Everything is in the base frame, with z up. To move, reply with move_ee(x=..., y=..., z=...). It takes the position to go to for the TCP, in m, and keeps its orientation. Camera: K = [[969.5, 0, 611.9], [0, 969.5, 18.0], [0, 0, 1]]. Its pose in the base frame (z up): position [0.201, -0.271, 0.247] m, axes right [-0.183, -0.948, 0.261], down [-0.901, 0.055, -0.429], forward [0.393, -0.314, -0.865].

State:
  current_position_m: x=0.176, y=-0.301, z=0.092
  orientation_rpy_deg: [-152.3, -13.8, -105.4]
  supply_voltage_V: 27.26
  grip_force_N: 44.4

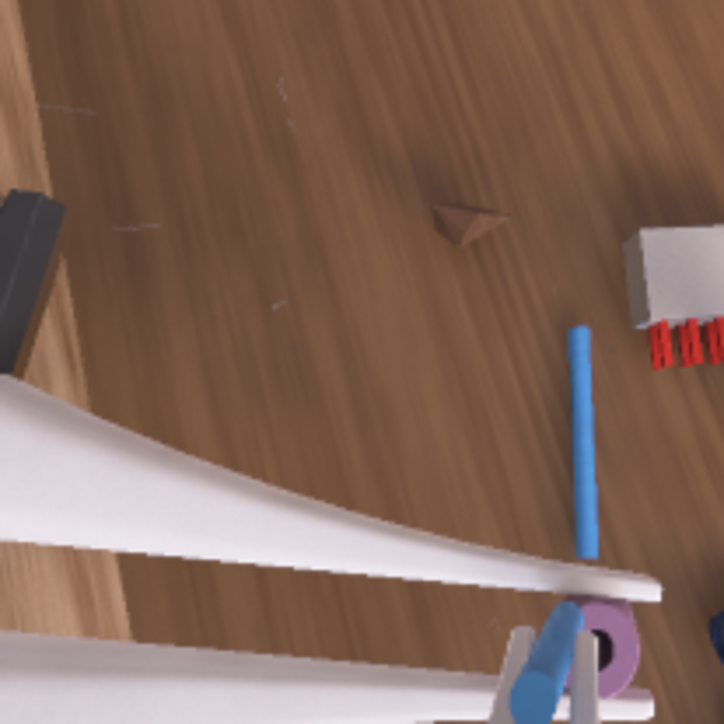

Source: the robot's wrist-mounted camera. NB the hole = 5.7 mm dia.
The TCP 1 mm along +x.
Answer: move_ee(x=0.177, y=-0.301, z=0.092)
